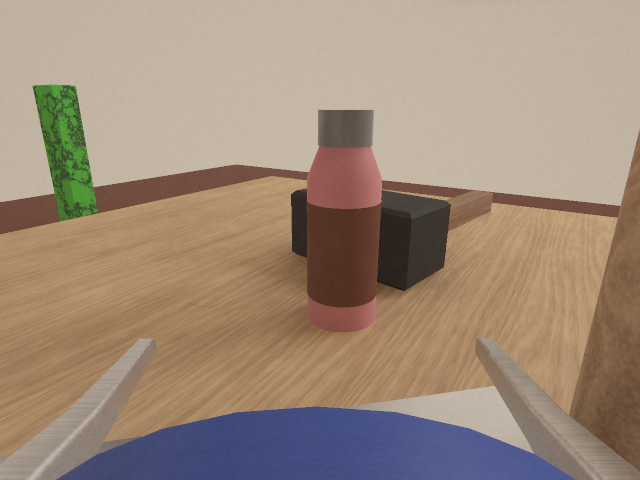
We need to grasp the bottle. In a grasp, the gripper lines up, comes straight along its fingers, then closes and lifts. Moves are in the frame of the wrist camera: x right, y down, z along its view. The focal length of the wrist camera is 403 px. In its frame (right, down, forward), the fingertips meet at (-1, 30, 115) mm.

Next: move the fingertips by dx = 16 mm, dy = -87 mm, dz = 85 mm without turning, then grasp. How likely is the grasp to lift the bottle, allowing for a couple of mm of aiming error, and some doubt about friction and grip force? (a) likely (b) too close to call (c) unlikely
a
